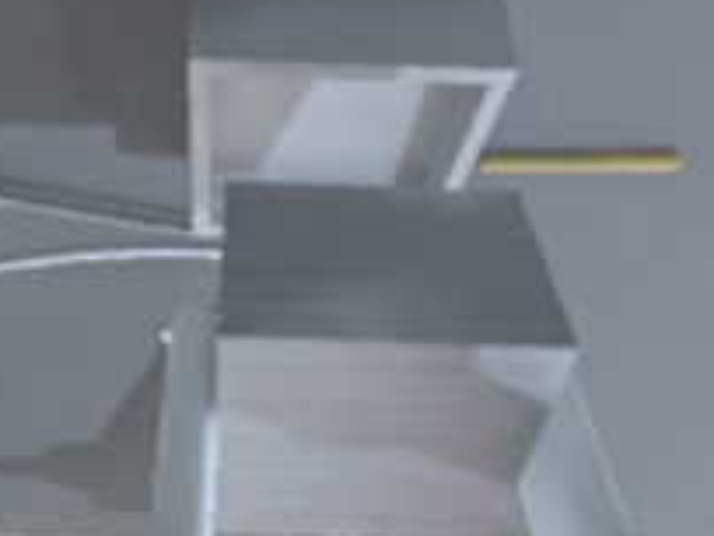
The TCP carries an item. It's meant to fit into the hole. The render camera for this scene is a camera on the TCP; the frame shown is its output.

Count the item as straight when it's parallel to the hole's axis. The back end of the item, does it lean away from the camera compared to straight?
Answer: No
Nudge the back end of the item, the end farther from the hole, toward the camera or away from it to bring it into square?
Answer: Away from it
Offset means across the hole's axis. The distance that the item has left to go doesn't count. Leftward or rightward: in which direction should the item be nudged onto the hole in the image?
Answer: Leftward
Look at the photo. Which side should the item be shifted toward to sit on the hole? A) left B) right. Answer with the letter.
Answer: A
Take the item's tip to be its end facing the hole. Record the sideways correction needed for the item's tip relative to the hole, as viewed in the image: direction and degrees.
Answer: Right, 2°
